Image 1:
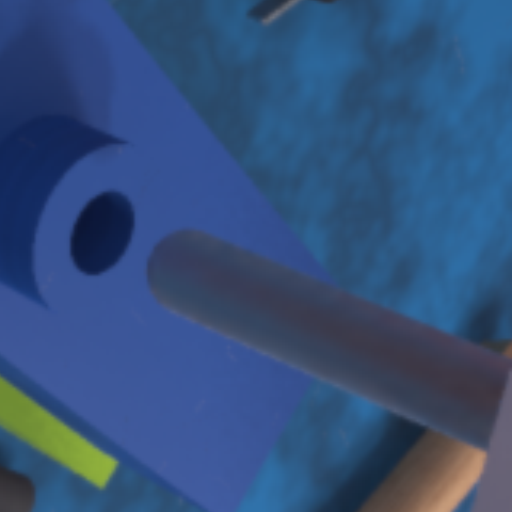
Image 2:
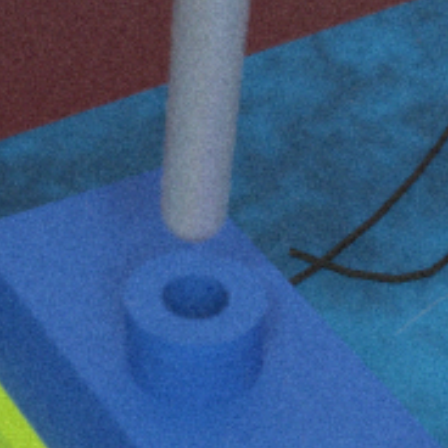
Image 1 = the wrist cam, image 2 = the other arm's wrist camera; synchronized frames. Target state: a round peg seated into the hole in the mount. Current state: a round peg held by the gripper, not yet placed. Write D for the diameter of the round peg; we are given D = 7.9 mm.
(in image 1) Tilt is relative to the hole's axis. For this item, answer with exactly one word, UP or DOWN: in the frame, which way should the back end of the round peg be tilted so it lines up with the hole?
DOWN
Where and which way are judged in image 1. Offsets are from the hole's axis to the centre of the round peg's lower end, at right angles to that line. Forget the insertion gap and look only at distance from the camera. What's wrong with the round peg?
Too close to the camera.
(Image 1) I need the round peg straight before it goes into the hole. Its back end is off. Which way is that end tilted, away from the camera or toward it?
Away from the camera.
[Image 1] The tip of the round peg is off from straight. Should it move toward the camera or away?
away
